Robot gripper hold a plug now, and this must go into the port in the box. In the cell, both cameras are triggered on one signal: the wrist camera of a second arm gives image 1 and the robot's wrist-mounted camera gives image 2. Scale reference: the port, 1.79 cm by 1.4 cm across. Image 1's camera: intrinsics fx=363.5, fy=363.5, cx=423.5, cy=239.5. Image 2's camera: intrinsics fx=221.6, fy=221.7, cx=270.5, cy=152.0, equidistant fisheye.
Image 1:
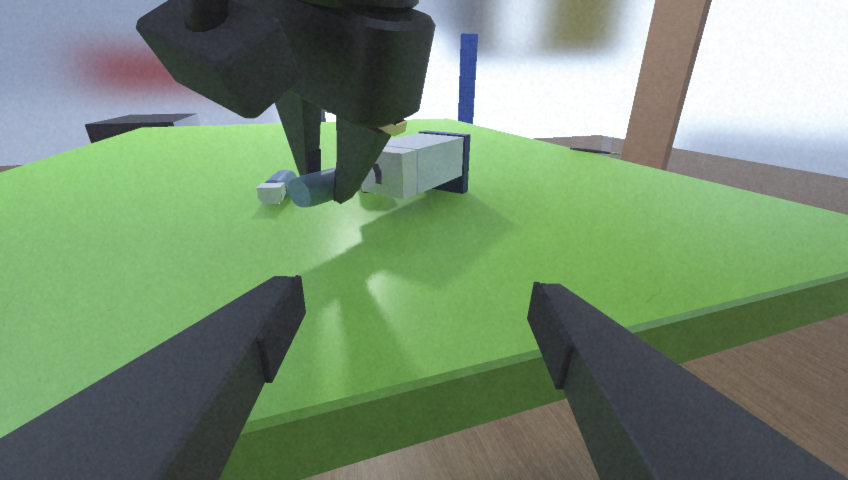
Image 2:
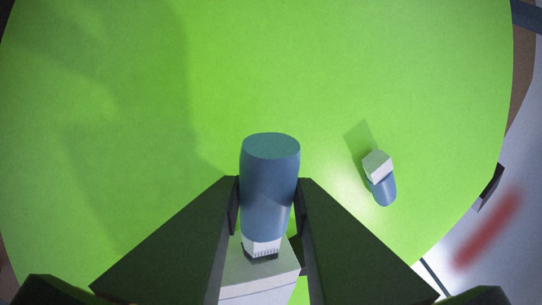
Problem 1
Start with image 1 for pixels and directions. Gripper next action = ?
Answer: It's lined up and straight, so slide it straight in.

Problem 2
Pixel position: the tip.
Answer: (365, 174)

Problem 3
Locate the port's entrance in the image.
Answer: (371, 172)

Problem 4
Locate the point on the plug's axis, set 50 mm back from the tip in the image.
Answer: (306, 191)

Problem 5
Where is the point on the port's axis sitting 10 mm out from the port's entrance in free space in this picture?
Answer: (361, 175)

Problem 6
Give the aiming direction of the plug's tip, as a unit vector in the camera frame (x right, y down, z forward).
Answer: [0.55, -0.34, 0.77]

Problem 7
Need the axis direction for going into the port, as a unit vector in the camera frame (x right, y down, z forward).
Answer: [0.54, -0.34, 0.77]

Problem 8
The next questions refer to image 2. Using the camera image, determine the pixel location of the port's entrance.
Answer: (261, 249)

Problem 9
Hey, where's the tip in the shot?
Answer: (261, 243)

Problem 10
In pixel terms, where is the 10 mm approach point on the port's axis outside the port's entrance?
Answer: (262, 238)

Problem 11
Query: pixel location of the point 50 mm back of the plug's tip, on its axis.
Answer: (270, 158)

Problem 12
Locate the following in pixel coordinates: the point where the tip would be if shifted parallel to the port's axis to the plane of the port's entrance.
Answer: (261, 250)

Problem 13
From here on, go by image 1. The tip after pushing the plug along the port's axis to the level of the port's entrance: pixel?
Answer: (371, 172)
